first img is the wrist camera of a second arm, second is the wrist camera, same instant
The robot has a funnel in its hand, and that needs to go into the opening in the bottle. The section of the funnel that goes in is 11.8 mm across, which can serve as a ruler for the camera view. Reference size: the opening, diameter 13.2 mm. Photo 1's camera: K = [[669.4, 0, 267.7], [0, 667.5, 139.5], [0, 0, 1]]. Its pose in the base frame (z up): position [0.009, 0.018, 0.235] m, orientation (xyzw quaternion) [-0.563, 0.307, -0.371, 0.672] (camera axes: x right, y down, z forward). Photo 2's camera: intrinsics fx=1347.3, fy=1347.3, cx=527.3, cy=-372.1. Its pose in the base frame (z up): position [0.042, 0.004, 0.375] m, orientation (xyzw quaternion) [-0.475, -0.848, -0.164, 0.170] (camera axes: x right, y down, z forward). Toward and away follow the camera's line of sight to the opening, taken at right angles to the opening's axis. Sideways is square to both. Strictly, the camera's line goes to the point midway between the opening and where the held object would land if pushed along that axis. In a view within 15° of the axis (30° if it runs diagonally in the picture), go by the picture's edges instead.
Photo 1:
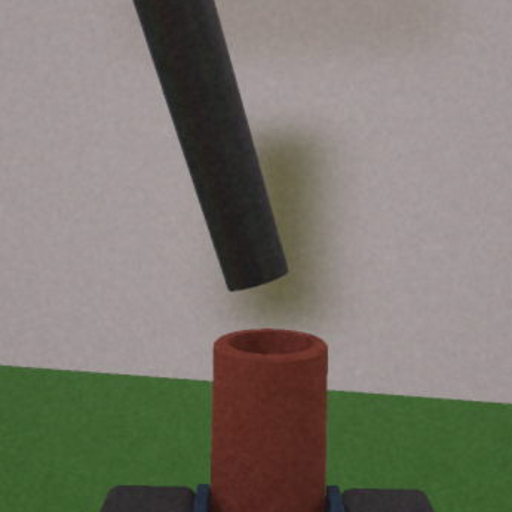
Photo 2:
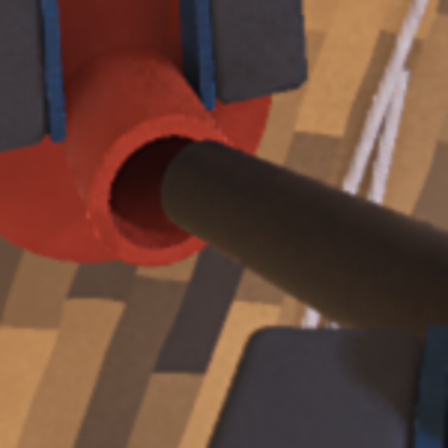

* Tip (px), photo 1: [258, 280]
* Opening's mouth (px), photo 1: [270, 342]
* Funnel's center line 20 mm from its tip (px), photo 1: [219, 151]
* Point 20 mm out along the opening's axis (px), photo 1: [273, 211]
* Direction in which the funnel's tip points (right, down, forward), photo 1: [0.29, 0.96, -0.03]
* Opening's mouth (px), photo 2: [166, 191]
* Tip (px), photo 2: [199, 183]
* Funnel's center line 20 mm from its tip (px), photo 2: [300, 233]
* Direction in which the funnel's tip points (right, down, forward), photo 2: [-0.69, 0.05, 0.73]
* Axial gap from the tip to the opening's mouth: 10 mm
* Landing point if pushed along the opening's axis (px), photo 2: [181, 153]
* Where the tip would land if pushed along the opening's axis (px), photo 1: [257, 349]

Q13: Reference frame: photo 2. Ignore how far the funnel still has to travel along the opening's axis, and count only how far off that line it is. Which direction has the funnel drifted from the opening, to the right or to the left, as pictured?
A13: It has drifted to the right.

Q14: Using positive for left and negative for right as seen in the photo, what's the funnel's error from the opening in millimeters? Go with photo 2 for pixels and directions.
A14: -4 mm

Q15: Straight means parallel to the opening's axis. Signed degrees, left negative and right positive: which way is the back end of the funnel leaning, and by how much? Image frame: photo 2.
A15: +17°

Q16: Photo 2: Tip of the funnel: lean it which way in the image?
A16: Right

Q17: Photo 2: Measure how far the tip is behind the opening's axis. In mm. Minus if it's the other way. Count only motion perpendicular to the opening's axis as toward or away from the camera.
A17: -3
